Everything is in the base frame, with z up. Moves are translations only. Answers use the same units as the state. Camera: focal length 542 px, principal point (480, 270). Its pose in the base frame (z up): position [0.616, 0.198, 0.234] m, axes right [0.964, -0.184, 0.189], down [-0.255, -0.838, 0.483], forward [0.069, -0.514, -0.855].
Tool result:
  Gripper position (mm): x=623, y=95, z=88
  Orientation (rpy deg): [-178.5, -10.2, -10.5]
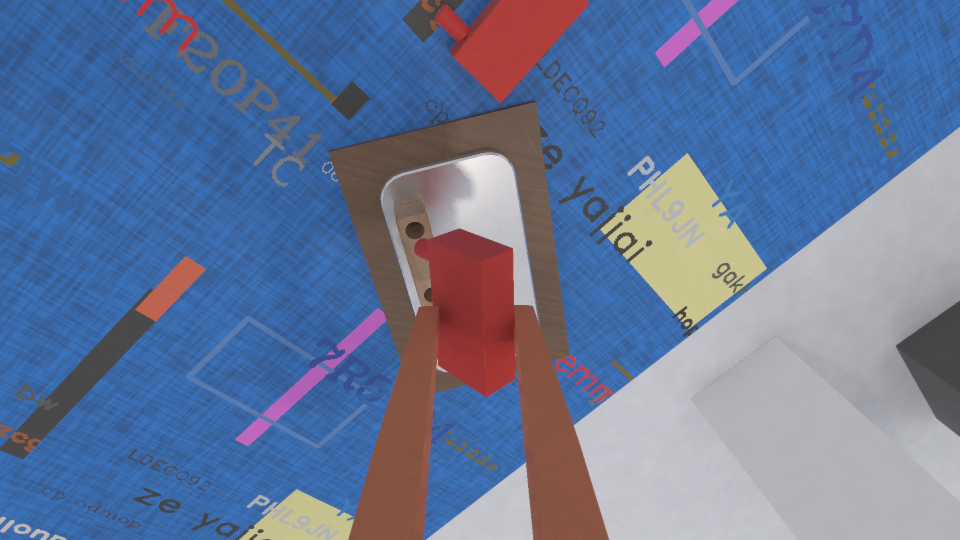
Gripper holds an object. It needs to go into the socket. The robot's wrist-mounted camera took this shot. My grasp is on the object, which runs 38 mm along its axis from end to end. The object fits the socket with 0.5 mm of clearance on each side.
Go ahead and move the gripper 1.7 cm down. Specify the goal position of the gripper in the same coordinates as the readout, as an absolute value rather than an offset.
x=623, y=95, z=71
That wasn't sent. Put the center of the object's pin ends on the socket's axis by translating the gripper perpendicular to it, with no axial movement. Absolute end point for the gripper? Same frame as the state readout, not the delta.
x=624, y=88, z=88
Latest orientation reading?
[-178.5, -10.2, -10.5]
